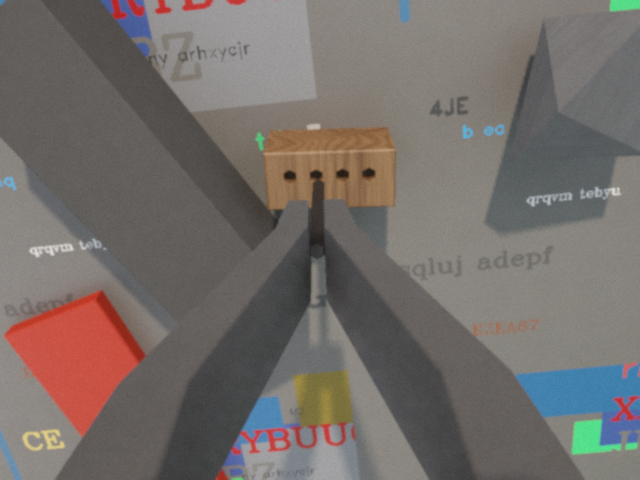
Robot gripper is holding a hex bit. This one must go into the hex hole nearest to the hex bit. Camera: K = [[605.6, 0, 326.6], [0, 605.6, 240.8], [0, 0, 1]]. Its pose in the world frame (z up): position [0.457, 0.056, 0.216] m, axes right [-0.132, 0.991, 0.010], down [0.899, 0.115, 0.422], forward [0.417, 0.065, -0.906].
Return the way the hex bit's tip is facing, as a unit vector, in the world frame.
[0.00, 0.01, -1.00]
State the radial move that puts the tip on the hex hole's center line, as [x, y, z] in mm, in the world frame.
[-0.5, -0.9, 0.0]
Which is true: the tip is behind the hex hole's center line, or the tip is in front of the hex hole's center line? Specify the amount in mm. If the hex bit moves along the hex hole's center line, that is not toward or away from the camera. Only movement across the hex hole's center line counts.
0.6 mm behind
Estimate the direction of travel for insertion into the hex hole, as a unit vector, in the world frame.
[0.00, 0.00, -1.00]
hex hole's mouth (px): [316, 176]
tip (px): [318, 185]
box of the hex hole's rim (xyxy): [309, 170, 322, 182]
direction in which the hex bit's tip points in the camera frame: [0.00, -0.42, 0.91]
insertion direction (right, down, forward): [-0.01, -0.42, 0.91]
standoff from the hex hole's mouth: 6.6 mm
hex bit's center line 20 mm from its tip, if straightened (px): [318, 208]
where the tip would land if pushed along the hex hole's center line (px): [318, 178]
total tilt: 0.3°
